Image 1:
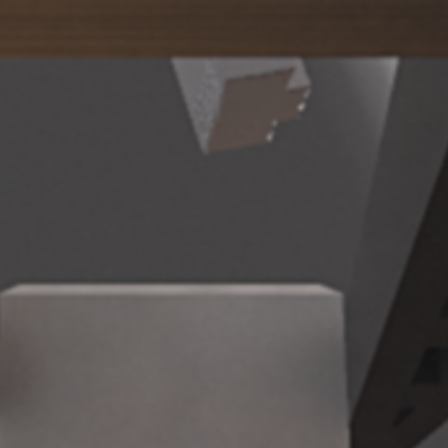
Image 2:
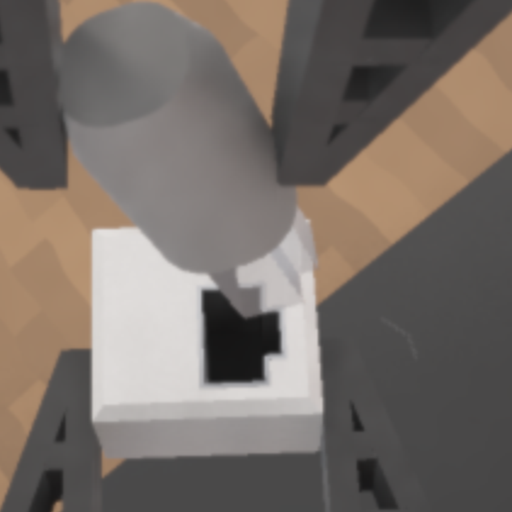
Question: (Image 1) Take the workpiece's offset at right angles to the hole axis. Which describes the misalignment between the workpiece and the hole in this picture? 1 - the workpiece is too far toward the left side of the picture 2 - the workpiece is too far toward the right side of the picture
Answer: 2

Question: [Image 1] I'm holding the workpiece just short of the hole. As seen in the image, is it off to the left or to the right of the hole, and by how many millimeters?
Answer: To the right, 4.1 mm

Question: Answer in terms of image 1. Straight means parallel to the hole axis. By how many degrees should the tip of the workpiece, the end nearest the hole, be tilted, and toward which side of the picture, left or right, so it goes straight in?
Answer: 15.6° to the left

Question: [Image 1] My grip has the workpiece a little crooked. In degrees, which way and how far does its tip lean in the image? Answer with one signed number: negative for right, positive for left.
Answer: -15.6°
